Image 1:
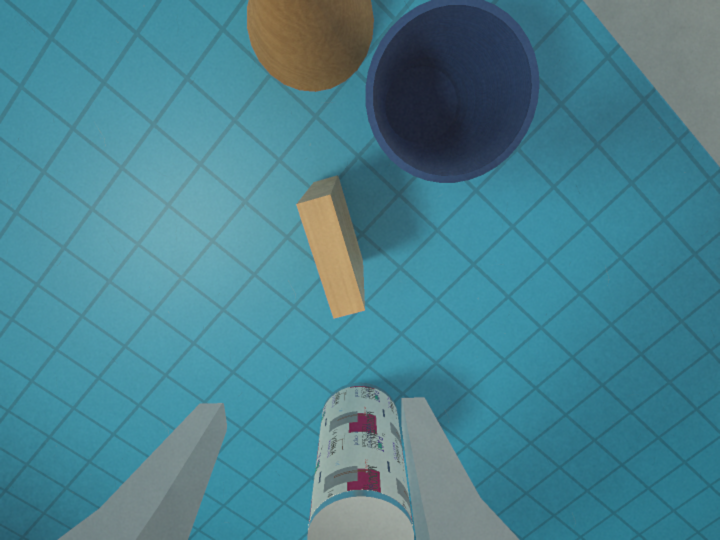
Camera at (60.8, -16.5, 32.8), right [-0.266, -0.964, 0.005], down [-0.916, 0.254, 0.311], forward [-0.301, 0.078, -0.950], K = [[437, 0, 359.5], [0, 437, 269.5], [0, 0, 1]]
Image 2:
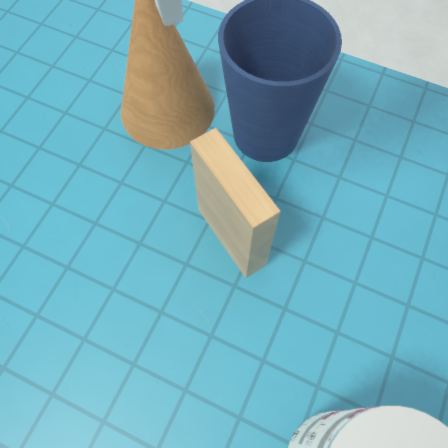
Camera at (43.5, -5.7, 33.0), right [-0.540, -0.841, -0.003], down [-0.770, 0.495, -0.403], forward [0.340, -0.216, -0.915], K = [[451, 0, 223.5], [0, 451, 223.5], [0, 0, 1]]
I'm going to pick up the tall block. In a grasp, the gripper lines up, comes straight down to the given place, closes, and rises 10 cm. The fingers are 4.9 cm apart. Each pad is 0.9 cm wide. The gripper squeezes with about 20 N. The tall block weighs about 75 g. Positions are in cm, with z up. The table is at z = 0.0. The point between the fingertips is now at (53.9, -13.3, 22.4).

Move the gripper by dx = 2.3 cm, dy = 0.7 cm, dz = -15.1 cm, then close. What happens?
It's held firmly, and lifts cleanly.

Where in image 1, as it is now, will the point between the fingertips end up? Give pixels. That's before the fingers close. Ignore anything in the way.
(314, 225)

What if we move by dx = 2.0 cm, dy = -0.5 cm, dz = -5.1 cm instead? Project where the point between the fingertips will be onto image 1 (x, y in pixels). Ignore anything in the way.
(322, 280)

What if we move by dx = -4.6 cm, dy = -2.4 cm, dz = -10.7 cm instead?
(401, 348)

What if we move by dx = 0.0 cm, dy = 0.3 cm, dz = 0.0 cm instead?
(302, 414)

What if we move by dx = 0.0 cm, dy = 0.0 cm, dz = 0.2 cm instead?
(312, 416)

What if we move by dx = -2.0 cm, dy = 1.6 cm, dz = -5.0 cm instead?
(302, 385)

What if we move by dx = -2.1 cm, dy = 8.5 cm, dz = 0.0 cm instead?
(70, 531)

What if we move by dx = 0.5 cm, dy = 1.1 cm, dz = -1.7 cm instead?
(280, 375)

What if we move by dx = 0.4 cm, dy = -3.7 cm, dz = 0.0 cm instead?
(439, 370)
